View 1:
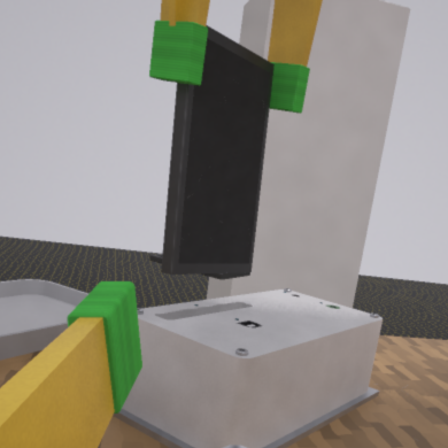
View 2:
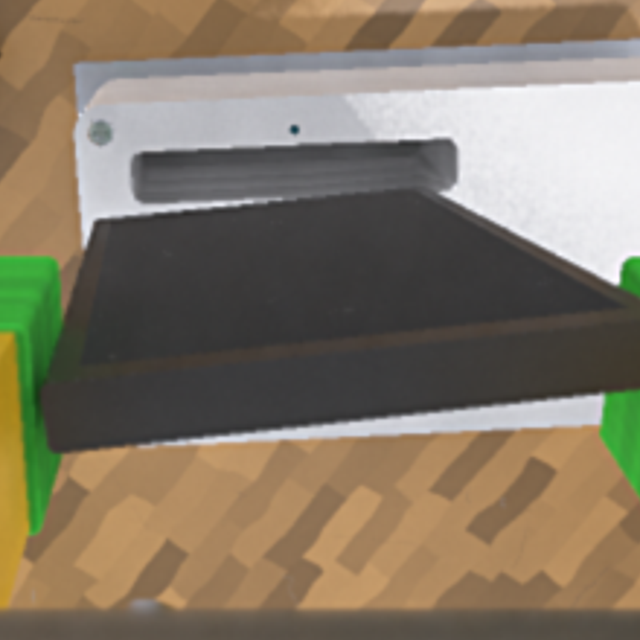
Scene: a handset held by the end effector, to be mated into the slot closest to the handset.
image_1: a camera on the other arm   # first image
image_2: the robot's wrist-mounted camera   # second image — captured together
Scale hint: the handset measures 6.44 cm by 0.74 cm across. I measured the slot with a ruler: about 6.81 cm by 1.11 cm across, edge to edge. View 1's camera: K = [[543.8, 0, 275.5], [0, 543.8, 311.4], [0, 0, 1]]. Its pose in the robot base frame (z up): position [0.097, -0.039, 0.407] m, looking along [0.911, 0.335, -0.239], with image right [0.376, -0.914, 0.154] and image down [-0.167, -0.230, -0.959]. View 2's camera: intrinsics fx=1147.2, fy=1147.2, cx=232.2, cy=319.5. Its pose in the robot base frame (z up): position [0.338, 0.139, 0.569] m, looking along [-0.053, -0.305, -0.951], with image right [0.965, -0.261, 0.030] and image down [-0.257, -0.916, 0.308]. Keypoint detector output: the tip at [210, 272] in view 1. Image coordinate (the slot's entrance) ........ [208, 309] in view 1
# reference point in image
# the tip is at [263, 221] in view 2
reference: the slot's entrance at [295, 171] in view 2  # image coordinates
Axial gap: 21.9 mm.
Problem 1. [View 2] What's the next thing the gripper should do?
Tilt the handset's tail end 2° left and 4° toward the bottom of the picture, pivoting on its tip. Roll it 3° clockwise, as seen from its tail end. Shift the handset 7.9 mm right and 5.4 mm toward the top of the picture. Then guide it straight in.
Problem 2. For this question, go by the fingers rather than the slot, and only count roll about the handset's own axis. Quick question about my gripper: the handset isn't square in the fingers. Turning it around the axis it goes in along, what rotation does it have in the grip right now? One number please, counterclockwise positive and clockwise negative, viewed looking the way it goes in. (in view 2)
5°
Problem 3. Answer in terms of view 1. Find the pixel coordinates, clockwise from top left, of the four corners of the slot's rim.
[152, 314], [240, 300], [255, 305], [168, 320]
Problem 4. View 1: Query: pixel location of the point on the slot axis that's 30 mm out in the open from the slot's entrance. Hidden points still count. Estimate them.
[215, 254]
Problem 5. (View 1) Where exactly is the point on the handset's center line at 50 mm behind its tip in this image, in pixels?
[220, 170]
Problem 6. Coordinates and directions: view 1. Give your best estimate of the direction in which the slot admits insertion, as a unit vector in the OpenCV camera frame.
[-0.15, 0.96, 0.24]
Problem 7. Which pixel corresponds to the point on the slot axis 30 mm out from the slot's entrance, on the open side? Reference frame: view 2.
[308, 202]
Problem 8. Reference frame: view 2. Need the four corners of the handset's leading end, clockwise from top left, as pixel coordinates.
[92, 219], [428, 185], [430, 223], [97, 257]
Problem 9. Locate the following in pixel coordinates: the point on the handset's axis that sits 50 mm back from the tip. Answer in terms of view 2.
[295, 271]
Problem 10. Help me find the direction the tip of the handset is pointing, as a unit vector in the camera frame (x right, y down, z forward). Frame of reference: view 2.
[-0.07, -0.23, 0.97]
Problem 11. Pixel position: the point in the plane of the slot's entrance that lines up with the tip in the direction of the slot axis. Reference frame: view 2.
[257, 197]
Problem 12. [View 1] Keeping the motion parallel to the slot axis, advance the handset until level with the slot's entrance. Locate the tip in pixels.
[205, 313]
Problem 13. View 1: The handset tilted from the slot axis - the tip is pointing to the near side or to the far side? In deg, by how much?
Near side, 5°
